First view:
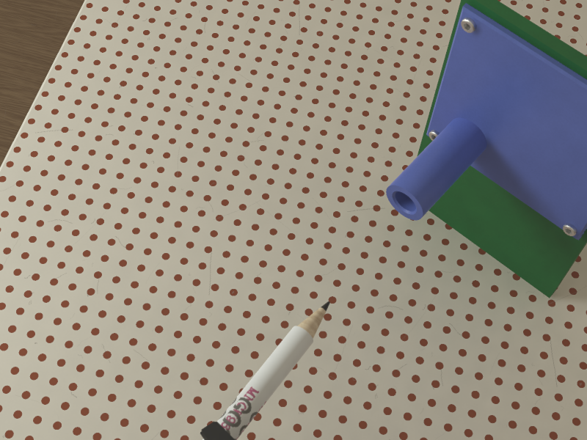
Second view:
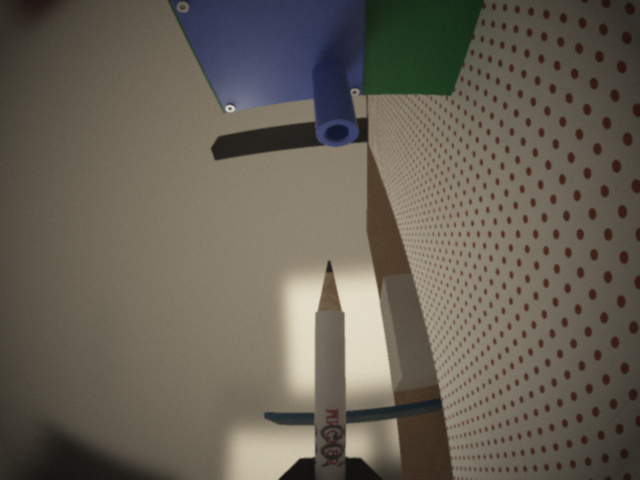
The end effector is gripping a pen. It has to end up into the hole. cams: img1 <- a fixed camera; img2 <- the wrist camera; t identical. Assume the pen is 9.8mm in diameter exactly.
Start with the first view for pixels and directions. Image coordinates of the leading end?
[329, 302]
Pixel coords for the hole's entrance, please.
[404, 202]
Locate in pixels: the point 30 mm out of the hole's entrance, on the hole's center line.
[361, 248]
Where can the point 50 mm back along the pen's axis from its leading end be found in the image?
[253, 397]
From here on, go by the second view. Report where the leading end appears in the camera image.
[329, 261]
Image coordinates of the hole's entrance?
[337, 133]
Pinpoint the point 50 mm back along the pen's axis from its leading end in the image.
[330, 410]
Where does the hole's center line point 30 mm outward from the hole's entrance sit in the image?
[344, 189]
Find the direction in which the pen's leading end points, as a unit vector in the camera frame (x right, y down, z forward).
[0.00, -0.92, 0.40]
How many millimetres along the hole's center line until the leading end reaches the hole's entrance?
61 mm
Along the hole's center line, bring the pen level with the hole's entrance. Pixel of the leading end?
[318, 124]
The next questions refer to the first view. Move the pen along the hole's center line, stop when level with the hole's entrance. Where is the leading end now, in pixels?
[421, 203]
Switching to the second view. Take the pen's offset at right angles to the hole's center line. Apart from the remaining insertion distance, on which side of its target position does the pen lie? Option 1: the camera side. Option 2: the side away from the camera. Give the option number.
1
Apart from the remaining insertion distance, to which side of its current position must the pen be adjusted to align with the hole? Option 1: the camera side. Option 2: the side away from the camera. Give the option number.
2
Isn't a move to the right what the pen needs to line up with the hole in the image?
Yes
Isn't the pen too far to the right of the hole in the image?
No
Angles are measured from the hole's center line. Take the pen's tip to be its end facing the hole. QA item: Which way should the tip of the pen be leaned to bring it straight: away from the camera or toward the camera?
The tip should be leaned 5.1° toward the camera.
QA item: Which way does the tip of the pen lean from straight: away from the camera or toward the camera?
The tip leans 5.1° away from the camera.
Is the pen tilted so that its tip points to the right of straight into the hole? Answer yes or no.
yes
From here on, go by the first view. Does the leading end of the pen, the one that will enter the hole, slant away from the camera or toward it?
away
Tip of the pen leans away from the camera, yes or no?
Yes
